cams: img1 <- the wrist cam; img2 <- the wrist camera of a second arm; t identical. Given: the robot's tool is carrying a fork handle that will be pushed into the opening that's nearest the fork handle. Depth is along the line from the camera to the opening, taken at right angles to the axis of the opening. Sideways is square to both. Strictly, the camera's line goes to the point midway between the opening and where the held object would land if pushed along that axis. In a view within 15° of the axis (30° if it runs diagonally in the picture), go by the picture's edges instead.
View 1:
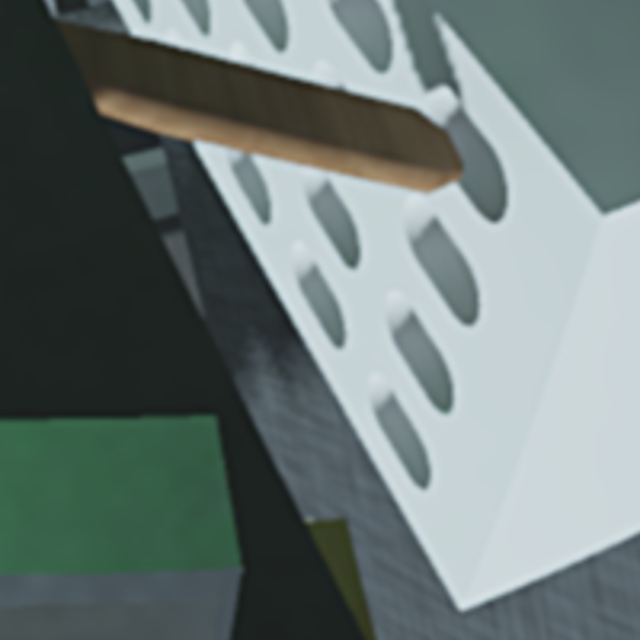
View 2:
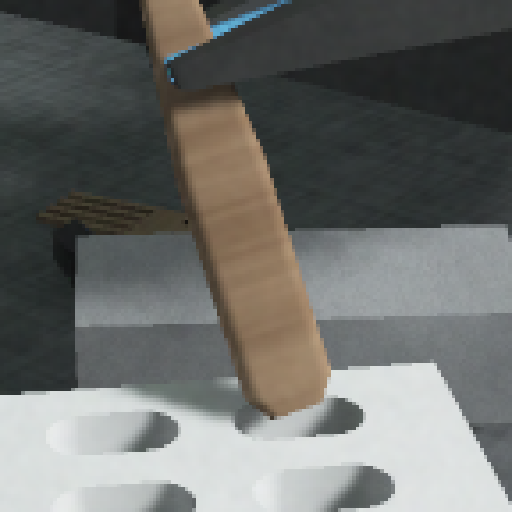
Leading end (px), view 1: (449, 156)
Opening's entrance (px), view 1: (464, 152)
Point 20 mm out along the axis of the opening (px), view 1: (308, 201)
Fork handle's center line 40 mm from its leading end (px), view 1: (133, 78)
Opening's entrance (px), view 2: (298, 417)
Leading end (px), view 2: (296, 410)
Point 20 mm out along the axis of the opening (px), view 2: (301, 298)
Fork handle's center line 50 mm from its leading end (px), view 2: (195, 87)
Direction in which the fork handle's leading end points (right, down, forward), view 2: [0.29, 0.95, 0.08]
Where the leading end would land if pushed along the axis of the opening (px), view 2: (295, 419)
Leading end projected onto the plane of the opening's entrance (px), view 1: (461, 152)
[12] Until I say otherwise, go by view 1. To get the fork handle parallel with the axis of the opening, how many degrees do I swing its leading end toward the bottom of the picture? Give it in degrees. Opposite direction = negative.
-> -26
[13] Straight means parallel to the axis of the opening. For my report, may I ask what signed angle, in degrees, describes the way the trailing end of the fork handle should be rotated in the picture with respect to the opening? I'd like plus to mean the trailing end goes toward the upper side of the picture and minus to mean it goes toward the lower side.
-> -26°
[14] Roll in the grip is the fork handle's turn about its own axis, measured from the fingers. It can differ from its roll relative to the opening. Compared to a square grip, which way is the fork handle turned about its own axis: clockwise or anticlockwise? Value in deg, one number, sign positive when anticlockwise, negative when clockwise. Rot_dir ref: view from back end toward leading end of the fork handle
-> -4
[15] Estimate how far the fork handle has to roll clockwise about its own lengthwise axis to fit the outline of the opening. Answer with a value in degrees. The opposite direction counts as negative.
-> +4
